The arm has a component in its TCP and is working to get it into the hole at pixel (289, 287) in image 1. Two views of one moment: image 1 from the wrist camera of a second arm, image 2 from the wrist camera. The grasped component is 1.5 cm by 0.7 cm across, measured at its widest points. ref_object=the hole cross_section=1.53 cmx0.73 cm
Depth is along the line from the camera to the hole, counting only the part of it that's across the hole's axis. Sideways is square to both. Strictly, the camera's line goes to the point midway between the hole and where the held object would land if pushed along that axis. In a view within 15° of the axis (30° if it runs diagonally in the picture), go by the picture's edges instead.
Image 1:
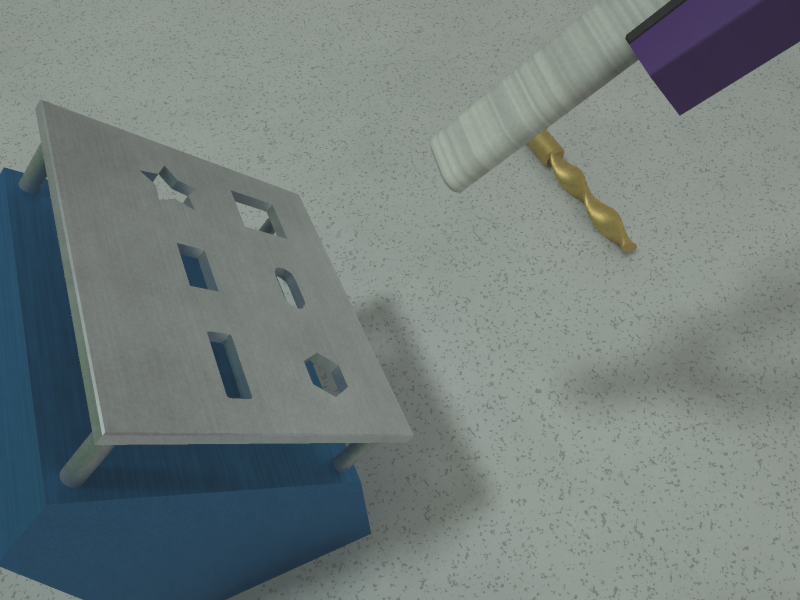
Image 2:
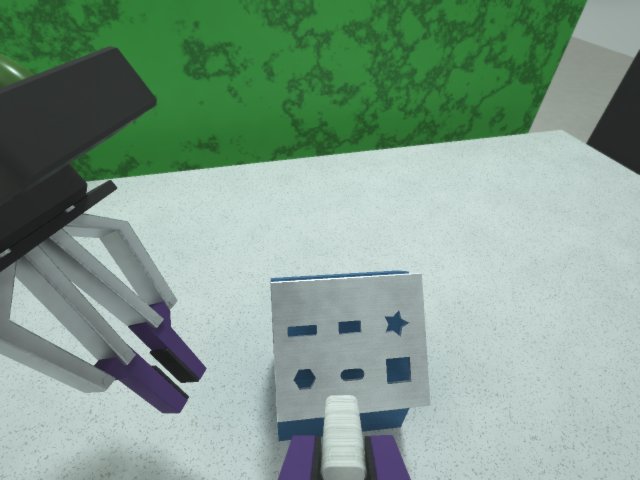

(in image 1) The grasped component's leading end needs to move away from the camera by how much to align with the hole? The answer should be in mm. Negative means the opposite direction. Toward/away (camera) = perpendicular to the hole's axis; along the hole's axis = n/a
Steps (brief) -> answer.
Image 1: tip at [443, 167], hole at [289, 287]
Image 2: tip at [341, 402], hole at [352, 374]
Let g be the gap along the axis, d the offset away from image 1's camera, and s the offset to the right in image 1
s ≈ 8.1 mm
In image 1 it looks 41.9 mm out along the axis: 0.85 g + 0.52 d - 0.01 s = 41.9
In image 2 it looks 6.8 mm out along the axis: 0.35 g + 0.92 d + 0.18 s = 6.8
Solving: g = 59.7 mm, d = -16.9 mm
Final answer: 16.9
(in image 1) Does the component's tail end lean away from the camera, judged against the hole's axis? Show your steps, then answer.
If it were straight, the component would be seen about 76° from end-on
It's seen about 71° from end-on
Its tail end leans 76 - 71 = 5° toward the camera, so its tip points away from the camera
Final answer: no
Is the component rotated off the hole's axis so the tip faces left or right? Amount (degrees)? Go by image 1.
left, 8°
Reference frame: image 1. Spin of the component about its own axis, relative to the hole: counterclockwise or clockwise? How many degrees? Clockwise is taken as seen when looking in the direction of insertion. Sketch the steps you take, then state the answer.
Across its tip, its midline runs from [434, 145] to [452, 190]
Matched to the hole, that would run from [434, 145] to [452, 191]
So it's rolled about 2° clockwise
Final answer: clockwise, 2°
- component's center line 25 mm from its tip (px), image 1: [537, 93]
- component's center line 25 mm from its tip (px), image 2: [342, 428]
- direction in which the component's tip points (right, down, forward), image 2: [0.05, 0.01, 1.00]
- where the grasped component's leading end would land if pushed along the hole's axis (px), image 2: [324, 365]
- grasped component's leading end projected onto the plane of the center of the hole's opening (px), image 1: [289, 332]
